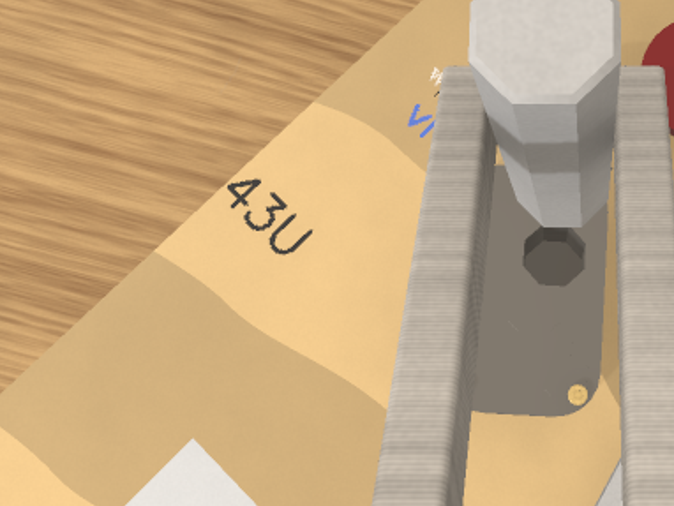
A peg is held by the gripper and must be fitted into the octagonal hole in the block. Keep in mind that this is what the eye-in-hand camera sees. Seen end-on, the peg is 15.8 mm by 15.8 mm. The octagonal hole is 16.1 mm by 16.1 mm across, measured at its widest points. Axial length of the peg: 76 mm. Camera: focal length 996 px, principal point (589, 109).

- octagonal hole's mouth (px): (554, 254)
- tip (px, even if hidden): (563, 184)
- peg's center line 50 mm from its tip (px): (553, 101)
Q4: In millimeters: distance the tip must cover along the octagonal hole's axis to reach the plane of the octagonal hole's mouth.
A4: Unclear from nearly end-on: about 66 to 93 mm. A side view would settle it.
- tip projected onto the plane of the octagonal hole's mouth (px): (553, 260)
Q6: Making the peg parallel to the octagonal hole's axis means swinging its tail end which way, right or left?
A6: right
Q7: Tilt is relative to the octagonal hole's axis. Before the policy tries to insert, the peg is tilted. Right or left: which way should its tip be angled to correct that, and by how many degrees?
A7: Left, 3 degrees
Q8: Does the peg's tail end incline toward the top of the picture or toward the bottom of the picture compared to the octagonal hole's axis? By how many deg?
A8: down, 1 deg
